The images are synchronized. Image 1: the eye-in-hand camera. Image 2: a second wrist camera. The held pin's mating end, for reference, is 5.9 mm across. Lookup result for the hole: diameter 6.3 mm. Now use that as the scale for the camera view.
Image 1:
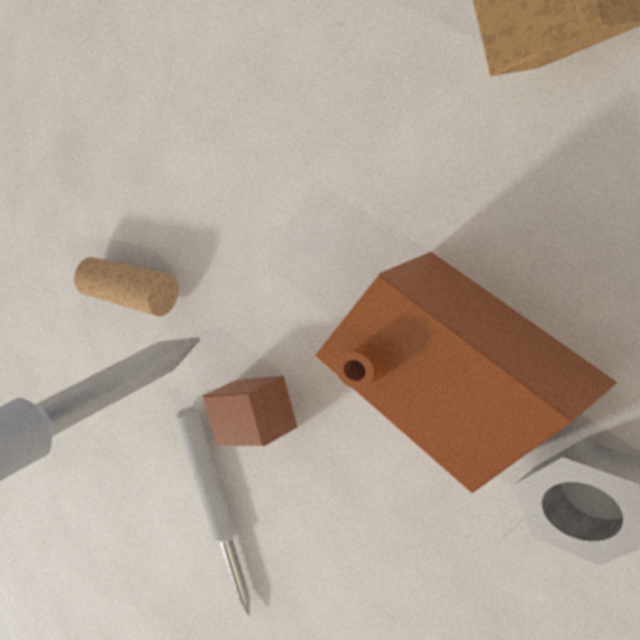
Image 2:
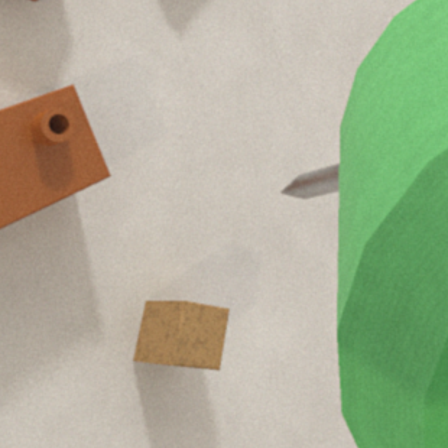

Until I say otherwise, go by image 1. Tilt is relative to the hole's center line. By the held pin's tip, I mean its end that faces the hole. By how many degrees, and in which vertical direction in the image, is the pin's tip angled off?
4° up
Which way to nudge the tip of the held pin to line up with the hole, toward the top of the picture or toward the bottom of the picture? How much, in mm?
Down, 21.0 mm
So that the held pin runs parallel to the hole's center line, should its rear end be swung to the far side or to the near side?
Near side
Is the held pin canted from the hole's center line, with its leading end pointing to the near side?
Yes
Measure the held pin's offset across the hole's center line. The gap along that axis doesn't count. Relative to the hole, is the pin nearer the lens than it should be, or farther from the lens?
Nearer
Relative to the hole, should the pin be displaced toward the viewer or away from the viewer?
Away from the viewer
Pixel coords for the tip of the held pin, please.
[198, 339]
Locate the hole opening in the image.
[354, 370]
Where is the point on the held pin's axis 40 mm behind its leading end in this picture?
[26, 429]
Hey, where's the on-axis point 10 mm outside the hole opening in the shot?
[333, 381]
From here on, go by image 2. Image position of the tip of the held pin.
[282, 192]
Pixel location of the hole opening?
[58, 124]
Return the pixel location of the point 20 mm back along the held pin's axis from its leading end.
[334, 178]
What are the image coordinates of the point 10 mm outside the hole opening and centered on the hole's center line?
[73, 118]
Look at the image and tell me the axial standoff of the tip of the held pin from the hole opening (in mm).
77.0 mm
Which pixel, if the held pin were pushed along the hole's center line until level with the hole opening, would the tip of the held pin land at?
[125, 219]
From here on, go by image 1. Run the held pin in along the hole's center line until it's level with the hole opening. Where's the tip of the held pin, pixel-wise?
[413, 251]
